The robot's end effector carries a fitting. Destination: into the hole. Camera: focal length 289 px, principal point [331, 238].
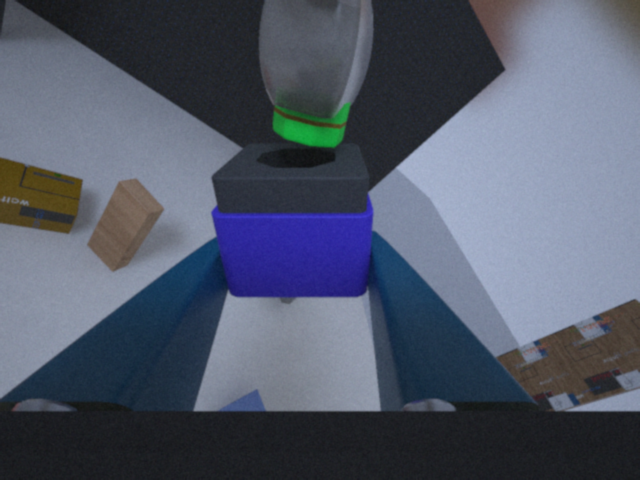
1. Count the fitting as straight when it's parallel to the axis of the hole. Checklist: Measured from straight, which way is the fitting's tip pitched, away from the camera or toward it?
The tip is pitched 2° away from the camera.

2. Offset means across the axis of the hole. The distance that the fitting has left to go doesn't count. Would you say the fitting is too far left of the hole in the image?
No

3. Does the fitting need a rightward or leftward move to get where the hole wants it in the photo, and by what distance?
Leftward, 3 mm

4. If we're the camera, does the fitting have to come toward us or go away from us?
toward us

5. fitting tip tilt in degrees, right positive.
-12

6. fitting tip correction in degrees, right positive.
12
